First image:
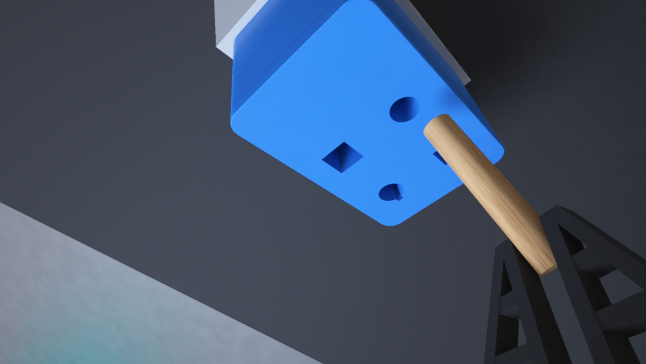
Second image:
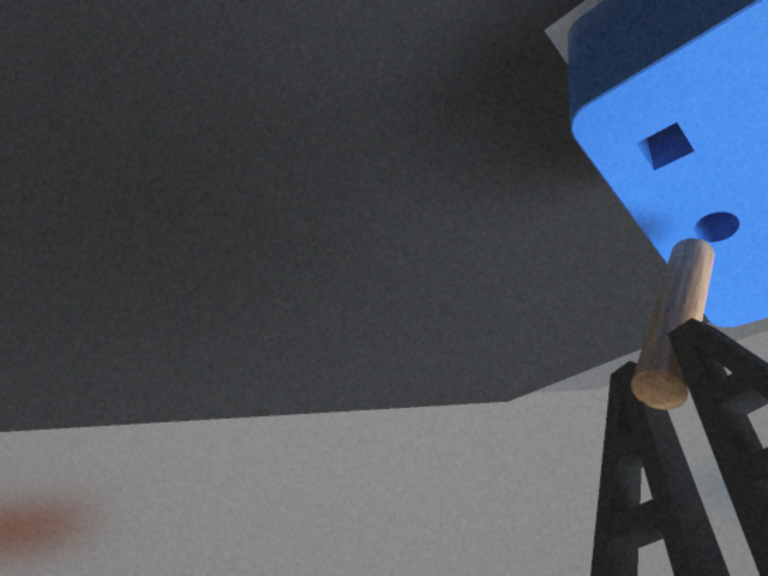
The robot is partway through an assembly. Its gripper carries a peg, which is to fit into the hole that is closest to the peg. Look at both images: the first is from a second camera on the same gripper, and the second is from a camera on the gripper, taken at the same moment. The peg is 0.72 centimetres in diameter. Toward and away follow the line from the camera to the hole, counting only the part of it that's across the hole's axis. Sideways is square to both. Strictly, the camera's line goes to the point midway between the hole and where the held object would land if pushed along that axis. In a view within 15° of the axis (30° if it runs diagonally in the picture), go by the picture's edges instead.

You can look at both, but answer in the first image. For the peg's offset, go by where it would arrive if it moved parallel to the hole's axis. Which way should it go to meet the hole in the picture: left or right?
Left
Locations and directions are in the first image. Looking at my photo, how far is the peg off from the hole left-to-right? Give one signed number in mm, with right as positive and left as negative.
+5 mm
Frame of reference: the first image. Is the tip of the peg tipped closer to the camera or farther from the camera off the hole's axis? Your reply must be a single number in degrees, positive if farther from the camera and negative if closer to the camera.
-17
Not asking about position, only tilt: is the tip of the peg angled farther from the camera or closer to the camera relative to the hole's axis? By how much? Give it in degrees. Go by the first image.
closer, 17 deg
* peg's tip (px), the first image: (436, 125)
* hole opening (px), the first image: (404, 109)
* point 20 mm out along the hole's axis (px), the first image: (429, 165)
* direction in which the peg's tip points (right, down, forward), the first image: [-0.44, -0.74, 0.51]
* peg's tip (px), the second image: (692, 254)
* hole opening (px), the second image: (716, 227)
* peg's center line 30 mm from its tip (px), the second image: (668, 351)
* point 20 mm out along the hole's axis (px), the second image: (739, 302)
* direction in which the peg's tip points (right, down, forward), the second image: [0.51, -0.53, 0.68]
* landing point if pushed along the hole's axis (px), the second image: (685, 227)
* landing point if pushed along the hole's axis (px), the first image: (426, 105)
